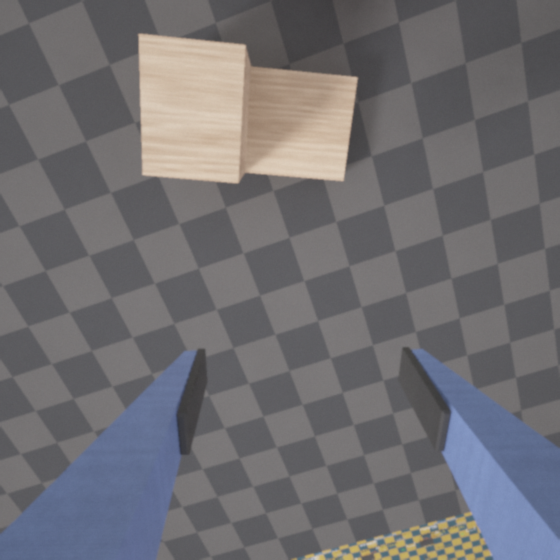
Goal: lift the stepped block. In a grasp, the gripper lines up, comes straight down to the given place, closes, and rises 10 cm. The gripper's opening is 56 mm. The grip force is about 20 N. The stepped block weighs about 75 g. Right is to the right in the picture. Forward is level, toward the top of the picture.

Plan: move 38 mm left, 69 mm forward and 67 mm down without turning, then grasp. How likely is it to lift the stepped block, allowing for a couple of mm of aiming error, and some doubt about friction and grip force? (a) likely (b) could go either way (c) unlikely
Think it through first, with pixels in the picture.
Open fingertips: (120, 114) and (266, 116)
Their height above the table: 42 mm
Way in: clear.
The fingers overlap it by 19 mm from their tips.
Width at the pads: 34 mm
Once gripped, the pads press on it head-on.
Weight: about 75 g
Center of mass: (232, 119), 11 mm horizontally from the middle of where it's gripped
The pads can hold that.
Answer: a

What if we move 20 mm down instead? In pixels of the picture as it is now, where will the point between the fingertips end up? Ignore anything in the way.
(299, 332)

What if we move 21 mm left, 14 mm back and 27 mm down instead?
(239, 358)
